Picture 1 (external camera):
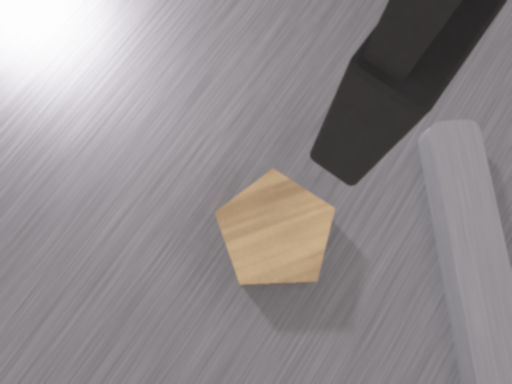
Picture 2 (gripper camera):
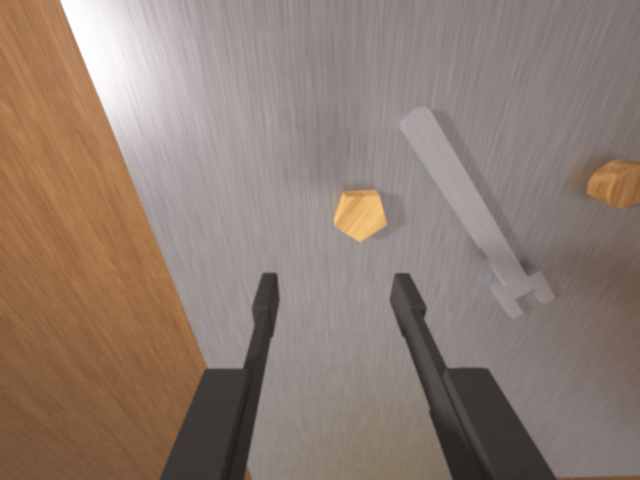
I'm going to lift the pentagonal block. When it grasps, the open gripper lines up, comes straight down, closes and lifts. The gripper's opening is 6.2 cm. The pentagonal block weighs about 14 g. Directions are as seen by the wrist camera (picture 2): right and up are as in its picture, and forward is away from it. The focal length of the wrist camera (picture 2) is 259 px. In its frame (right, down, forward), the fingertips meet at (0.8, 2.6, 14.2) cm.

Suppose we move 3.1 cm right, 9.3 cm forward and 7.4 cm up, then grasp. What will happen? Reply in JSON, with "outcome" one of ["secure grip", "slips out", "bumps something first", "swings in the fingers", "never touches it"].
{"outcome": "secure grip"}

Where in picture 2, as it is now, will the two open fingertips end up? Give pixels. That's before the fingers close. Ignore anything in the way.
(329, 186) and (397, 186)

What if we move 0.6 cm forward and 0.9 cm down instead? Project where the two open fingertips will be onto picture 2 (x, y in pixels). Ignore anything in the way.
(280, 300) and (388, 300)

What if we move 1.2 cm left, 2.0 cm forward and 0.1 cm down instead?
(265, 282) and (364, 282)

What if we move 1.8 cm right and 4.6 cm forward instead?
(314, 275) and (399, 275)

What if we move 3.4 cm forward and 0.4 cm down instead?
(287, 283) and (378, 283)

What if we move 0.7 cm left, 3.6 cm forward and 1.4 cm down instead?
(276, 298) and (366, 298)

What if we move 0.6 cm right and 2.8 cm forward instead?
(294, 279) and (388, 279)

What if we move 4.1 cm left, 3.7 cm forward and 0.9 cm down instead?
(228, 290) and (318, 290)
